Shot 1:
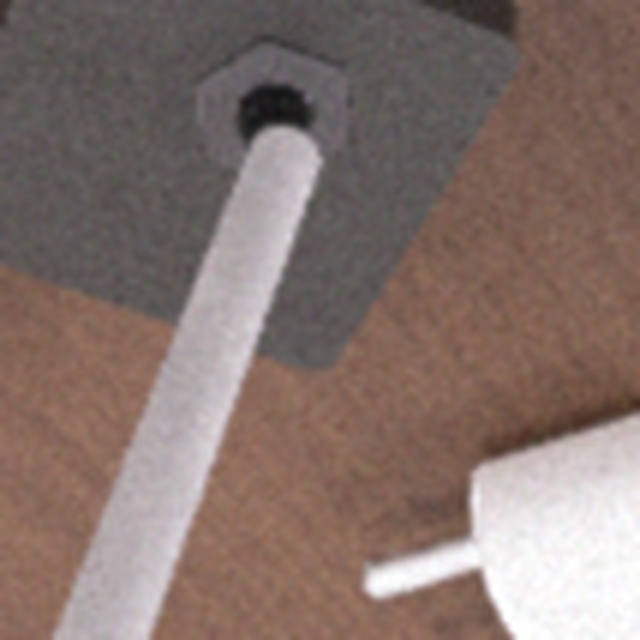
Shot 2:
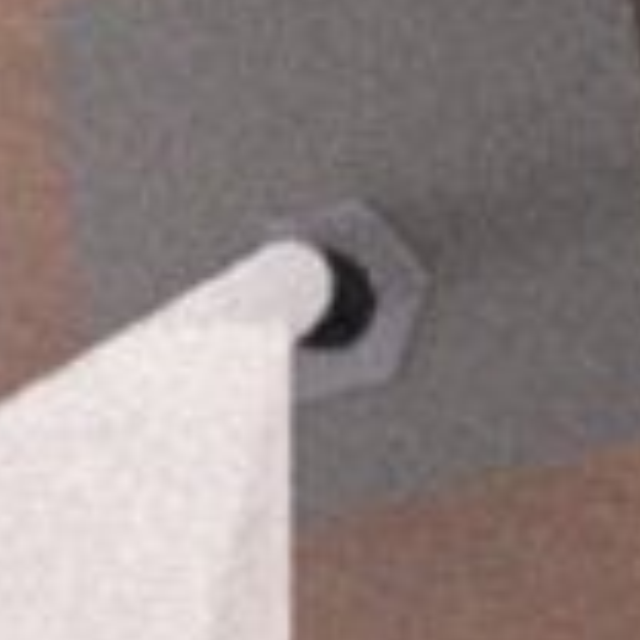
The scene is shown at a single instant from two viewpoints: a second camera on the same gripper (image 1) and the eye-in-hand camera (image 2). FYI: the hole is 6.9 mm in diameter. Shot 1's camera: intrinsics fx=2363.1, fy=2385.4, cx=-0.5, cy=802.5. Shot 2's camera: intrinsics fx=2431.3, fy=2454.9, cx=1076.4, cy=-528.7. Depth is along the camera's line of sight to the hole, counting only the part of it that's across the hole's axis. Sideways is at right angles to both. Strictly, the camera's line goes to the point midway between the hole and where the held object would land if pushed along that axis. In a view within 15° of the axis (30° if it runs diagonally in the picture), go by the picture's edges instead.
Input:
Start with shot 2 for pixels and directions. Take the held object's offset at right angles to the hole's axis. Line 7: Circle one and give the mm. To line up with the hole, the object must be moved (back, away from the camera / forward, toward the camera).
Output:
Forward, toward the camera, 1.5 mm

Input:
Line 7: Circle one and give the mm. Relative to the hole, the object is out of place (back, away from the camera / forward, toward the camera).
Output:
Back, away from the camera, 1.5 mm

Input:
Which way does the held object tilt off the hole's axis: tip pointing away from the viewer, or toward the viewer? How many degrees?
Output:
away, 11 degrees

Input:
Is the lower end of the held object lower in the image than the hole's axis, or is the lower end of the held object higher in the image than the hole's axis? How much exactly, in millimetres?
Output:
higher, 2.1 mm
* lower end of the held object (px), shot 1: [283, 158]
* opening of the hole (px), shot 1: [273, 118]
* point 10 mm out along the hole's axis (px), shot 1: [270, 188]
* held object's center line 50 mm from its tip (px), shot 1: [149, 511]
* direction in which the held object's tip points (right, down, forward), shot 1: [0.28, -0.71, 0.65]
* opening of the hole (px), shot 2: [326, 303]
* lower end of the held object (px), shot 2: [284, 289]
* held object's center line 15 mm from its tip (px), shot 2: [257, 310]
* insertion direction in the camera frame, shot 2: [0.00, 0.19, 0.98]
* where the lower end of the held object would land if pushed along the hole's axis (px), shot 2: [296, 284]
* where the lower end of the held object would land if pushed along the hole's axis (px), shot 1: [284, 141]
